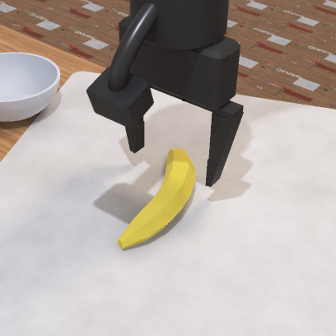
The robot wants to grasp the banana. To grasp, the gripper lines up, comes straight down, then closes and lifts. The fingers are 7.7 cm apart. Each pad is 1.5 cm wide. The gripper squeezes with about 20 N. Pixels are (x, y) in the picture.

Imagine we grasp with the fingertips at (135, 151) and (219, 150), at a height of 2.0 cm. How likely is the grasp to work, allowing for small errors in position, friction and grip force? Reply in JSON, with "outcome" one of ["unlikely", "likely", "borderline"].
{"outcome": "borderline"}
